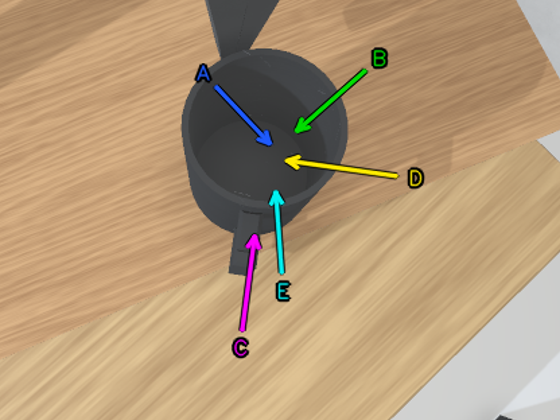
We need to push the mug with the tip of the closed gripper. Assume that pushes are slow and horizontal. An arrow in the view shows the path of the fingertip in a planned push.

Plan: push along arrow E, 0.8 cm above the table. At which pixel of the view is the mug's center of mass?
[254, 167]

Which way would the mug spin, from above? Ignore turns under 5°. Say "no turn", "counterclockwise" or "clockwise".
counterclockwise
